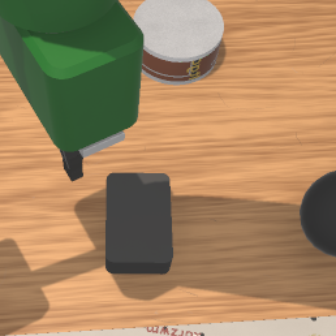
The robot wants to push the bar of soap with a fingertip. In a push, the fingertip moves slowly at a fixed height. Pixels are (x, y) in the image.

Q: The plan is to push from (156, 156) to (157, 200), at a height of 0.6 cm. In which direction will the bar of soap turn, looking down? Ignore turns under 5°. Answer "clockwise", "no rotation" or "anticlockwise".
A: clockwise
